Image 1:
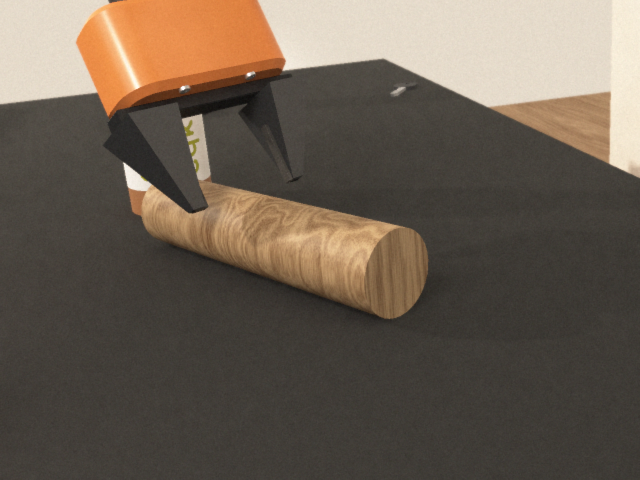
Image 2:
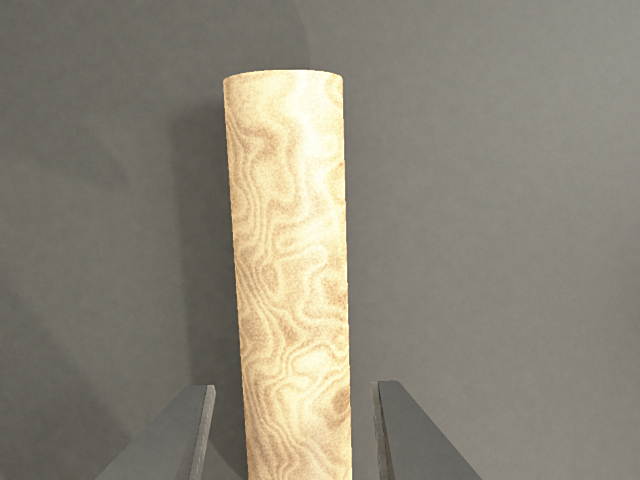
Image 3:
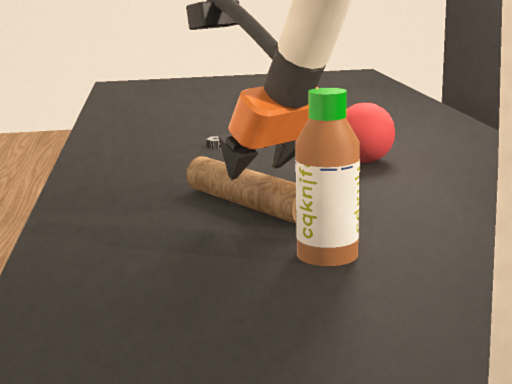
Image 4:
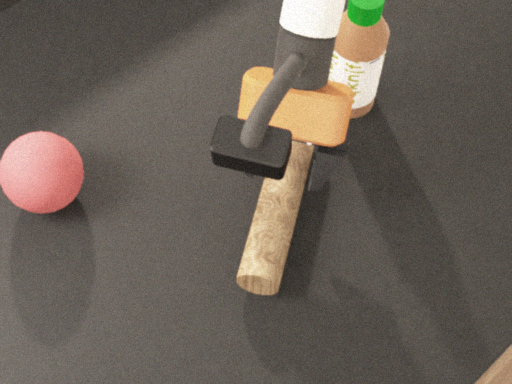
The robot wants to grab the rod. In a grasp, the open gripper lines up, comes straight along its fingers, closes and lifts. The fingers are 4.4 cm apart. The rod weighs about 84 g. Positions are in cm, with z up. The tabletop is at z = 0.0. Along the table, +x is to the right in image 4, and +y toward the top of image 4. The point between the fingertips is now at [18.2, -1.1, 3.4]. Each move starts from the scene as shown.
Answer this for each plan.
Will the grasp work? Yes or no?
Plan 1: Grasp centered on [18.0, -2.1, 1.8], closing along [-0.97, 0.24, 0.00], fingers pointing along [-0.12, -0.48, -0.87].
Yes
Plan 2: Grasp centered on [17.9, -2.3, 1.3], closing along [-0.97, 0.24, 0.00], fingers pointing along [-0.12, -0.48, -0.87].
Yes
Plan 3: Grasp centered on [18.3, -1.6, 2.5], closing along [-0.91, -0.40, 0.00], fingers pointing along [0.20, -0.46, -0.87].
No
